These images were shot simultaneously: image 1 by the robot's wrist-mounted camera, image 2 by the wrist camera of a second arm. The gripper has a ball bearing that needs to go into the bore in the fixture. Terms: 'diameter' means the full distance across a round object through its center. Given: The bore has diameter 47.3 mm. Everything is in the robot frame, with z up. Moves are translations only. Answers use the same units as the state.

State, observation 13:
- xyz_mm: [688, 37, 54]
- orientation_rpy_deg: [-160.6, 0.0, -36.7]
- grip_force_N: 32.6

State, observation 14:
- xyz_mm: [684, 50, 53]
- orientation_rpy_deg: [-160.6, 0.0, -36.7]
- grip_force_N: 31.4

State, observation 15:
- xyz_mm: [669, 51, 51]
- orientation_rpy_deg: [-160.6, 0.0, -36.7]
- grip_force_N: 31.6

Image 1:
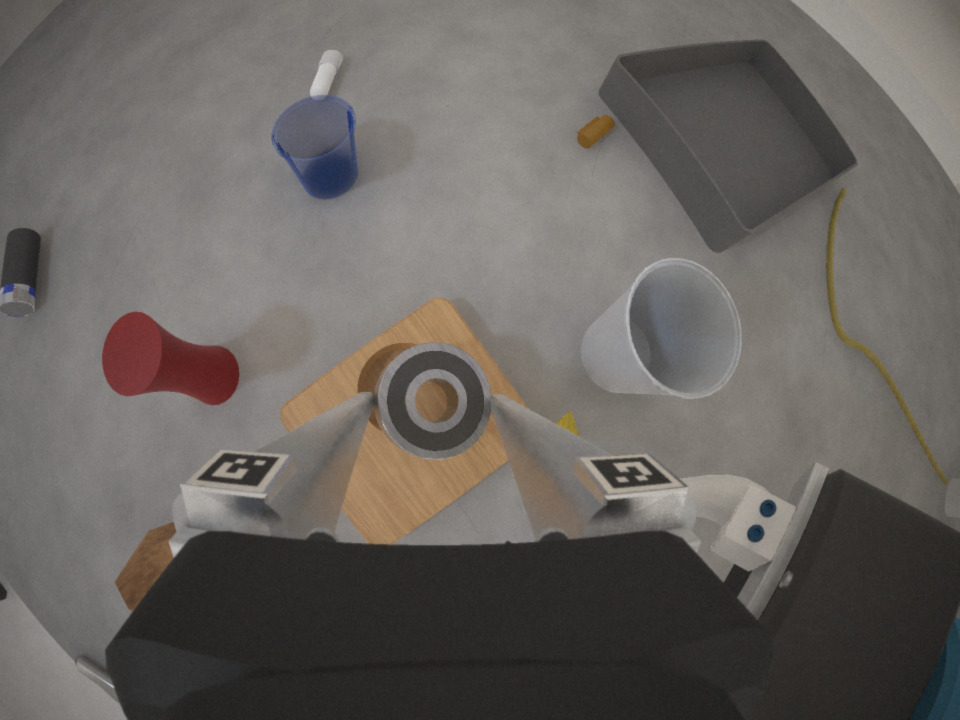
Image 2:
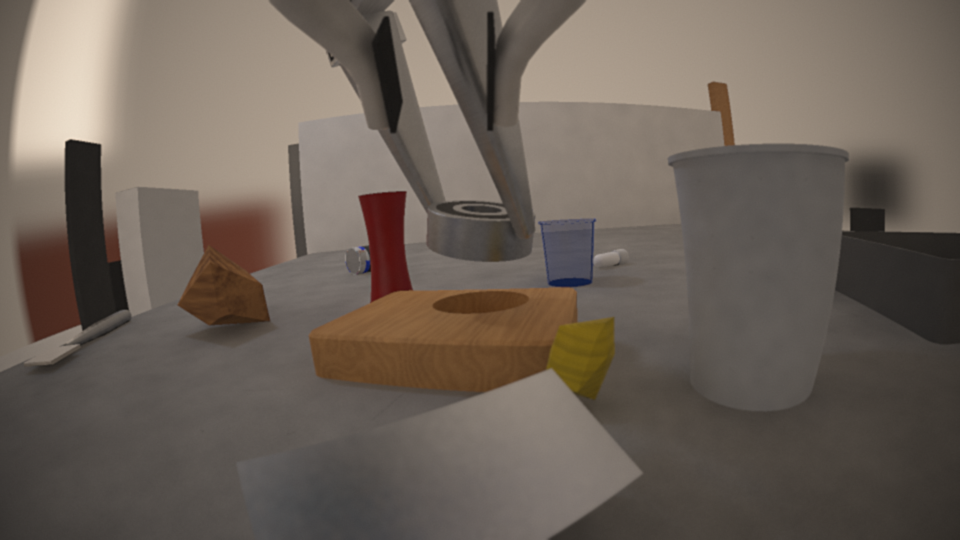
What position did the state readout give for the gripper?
[669, 51, 51]
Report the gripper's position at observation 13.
[688, 37, 54]
